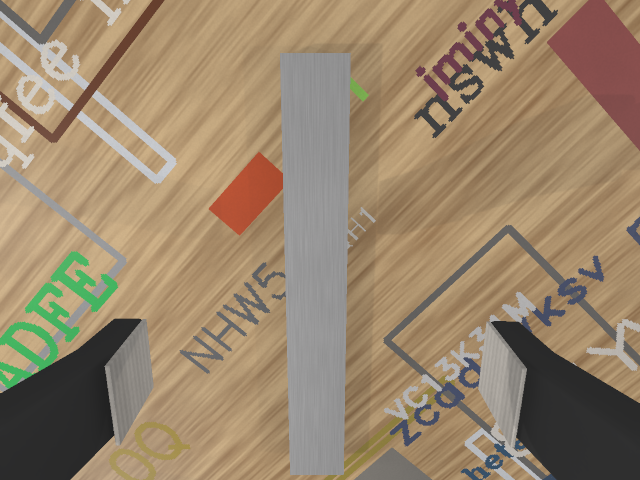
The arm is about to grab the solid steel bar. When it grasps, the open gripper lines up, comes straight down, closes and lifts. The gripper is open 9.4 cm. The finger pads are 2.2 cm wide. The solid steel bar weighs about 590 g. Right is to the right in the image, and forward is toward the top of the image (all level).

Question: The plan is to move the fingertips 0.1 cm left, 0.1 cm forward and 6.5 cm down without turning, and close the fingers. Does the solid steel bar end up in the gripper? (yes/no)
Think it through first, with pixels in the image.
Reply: Open fingertips: [202, 271] and [428, 273]
Their height above the table: 2.2 cm
Way in: clear.
Between the pads: nothing. They close 0.8 cm short of it.
Answer: no
